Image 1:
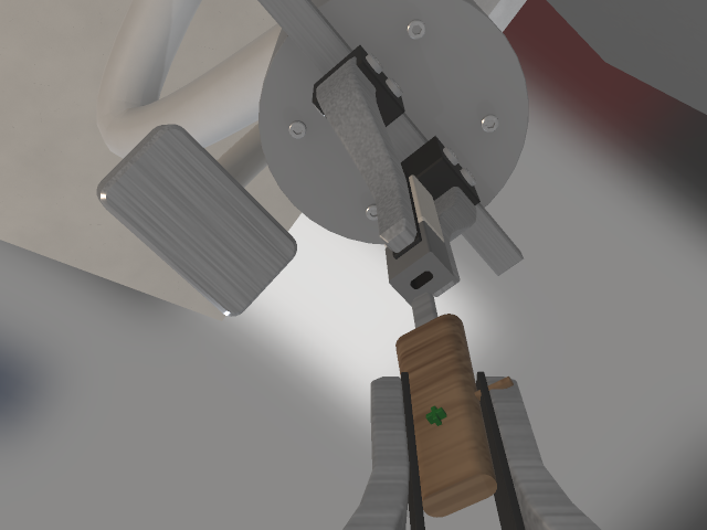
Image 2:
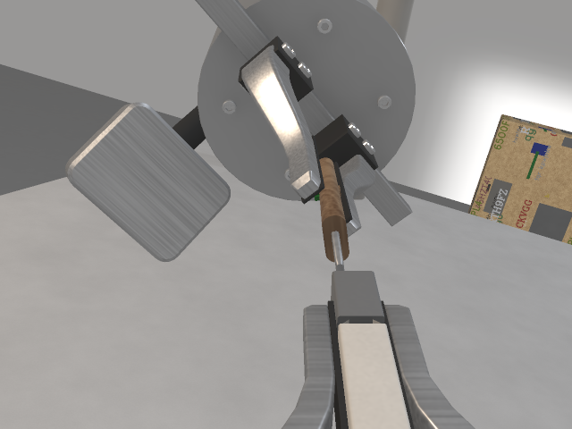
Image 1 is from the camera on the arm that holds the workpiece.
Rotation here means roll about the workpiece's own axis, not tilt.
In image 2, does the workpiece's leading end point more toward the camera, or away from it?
toward
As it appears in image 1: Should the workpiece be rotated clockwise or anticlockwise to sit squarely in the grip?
clockwise
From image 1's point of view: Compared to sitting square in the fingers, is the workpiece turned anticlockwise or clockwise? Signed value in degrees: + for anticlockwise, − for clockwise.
32
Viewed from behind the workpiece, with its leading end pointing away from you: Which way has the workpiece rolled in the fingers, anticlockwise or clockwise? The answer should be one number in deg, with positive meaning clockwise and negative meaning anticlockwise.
-32
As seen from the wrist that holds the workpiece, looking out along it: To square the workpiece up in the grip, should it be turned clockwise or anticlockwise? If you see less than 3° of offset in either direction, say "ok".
clockwise
